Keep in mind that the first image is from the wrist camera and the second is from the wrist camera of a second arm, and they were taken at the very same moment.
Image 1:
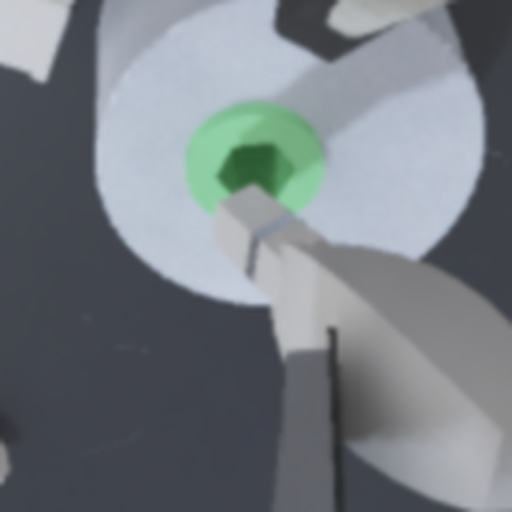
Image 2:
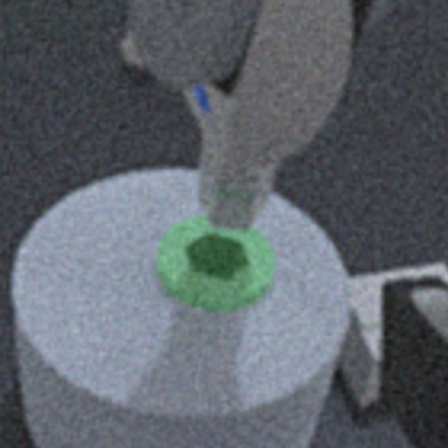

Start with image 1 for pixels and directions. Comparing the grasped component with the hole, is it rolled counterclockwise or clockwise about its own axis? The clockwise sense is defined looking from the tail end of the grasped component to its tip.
Counterclockwise
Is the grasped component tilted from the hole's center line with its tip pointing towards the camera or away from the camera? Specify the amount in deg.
18° away
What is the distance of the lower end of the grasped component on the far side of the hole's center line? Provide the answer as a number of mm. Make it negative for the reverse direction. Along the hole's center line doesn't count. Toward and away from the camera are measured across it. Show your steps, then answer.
Image 1: tip at [246, 221], hole at [255, 173]
Image 2: tip at [231, 203], hole at [217, 255]
Let g be the gap along the axis, d the offset away from image 1's camera, and s the offset to the right in image 1
s ≈ -2.3 mm
In image 1 it looks 6.7 mm out along the axis: 0.61 g + 0.79 d + 0.01 s = 6.7
In image 2 it looks 1.4 mm across the axis (right is positive): -0.77 d - 0.64 s = 1.4
Solving: g = 10.9 mm, d = 0.1 mm
=> +0.1
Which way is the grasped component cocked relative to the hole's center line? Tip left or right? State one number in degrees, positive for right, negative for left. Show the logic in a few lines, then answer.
Tip at [246, 221]
50 mm back along its center line: [415, 372]
If it were straight, that would be at [280, 506]
The difference has a component of 147.4 px right
At about 9.03 px/mm, that's 147.4 / 9.03 = 16.3 mm
Its tail end leans asin(16.3 / 50) = 19° that way, so its tip points left
=> -19
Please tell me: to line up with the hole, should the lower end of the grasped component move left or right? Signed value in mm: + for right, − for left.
+2.3
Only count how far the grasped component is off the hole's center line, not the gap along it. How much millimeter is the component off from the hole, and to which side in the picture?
2.3 mm to the left
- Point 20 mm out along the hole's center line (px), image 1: [267, 262]
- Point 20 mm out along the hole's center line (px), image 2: [228, 166]
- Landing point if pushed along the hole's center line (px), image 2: [225, 249]
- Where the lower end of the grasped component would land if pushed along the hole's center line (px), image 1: [240, 175]
